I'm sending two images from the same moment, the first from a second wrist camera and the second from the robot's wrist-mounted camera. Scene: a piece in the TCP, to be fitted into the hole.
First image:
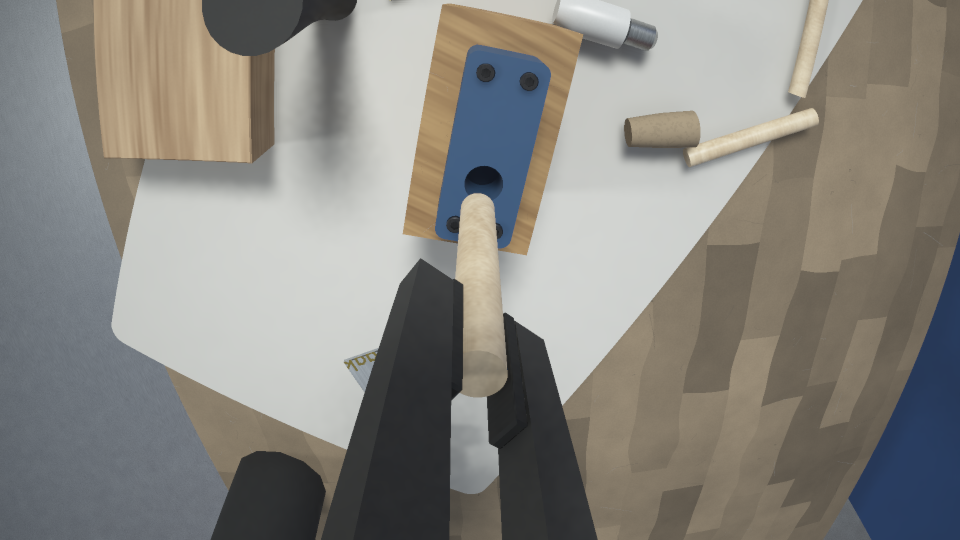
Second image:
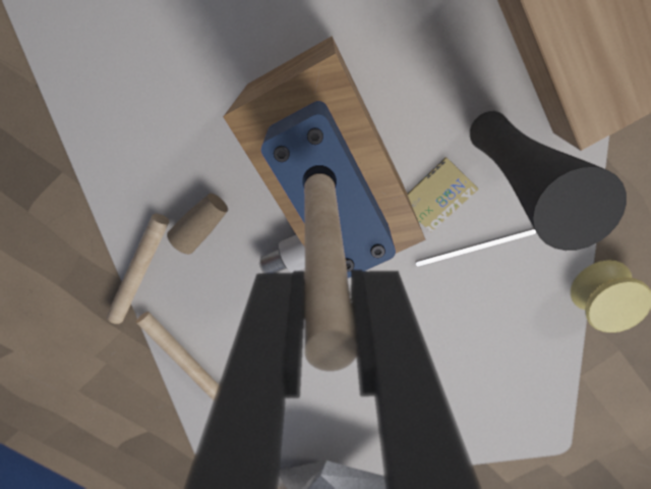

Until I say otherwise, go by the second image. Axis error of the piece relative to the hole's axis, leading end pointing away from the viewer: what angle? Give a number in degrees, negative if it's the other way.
-0.8

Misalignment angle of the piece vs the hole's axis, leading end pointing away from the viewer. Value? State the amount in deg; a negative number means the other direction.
-0.8

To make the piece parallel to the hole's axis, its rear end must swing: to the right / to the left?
left

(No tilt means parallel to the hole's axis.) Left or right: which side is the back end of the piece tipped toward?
Right

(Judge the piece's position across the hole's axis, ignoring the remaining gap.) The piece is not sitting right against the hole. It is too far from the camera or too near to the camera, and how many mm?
Too near to the camera, by 3 mm.

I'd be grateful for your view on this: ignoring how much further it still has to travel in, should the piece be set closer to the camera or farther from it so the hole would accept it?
farther
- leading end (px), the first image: (477, 209)
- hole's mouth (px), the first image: (483, 184)
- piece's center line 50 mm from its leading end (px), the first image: (477, 307)
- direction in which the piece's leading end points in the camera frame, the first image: [0.00, -0.45, 0.89]
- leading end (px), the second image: (319, 188)
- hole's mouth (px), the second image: (319, 181)
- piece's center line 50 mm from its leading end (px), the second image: (326, 284)
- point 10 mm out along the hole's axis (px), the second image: (319, 193)
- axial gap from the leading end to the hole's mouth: 13 mm
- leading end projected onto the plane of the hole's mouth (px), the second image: (319, 172)
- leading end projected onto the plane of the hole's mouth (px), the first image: (476, 191)

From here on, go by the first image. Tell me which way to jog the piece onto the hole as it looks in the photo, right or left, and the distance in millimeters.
Right, 2 millimeters

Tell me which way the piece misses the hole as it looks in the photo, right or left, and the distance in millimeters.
Left, 2 millimeters
